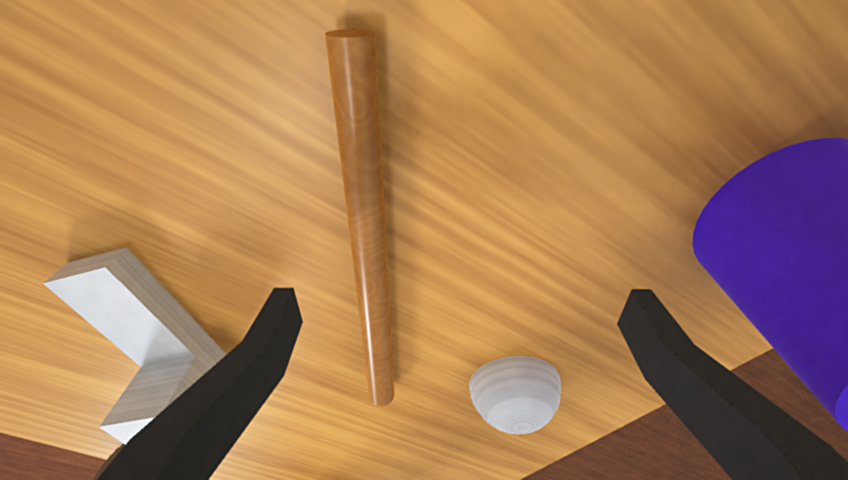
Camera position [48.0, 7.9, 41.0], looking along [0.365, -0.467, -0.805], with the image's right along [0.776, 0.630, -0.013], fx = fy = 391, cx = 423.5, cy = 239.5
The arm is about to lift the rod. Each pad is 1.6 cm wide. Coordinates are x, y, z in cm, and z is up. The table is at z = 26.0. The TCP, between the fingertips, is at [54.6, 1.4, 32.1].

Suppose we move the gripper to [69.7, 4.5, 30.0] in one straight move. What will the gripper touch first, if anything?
The mug
